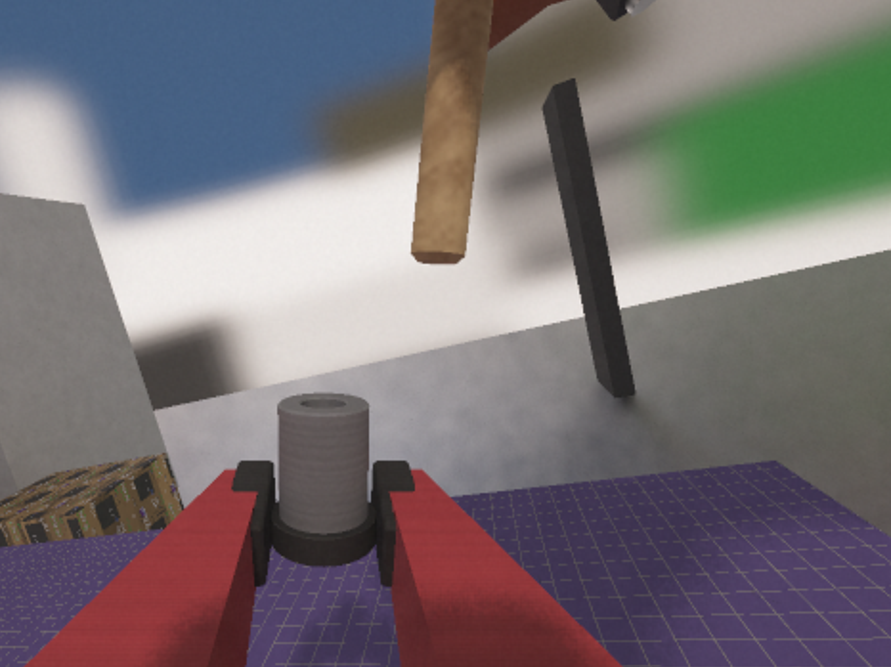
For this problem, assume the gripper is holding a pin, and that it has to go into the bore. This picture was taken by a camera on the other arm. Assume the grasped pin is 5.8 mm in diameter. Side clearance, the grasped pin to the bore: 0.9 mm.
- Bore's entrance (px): (323, 402)
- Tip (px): (436, 262)
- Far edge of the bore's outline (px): (325, 397)
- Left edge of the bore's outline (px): (300, 401)
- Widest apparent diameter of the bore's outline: 46 px
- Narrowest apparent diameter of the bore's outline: 11 px
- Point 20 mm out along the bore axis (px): (323, 280)
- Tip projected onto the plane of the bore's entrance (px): (430, 452)
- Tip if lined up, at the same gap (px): (323, 272)
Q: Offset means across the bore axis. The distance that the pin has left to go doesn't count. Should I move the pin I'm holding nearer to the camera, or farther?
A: I should move it farther.
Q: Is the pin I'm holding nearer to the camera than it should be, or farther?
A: It's nearer than it should be.
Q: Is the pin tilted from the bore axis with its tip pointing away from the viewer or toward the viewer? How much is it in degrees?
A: Toward, 2°
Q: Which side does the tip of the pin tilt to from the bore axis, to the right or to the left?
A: Left
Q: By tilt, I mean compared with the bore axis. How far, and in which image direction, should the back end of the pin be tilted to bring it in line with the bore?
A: 4° to the left
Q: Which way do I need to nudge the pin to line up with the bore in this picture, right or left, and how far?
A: Left, 15 mm
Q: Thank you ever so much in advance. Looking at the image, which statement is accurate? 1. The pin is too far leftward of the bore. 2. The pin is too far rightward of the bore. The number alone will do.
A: 2
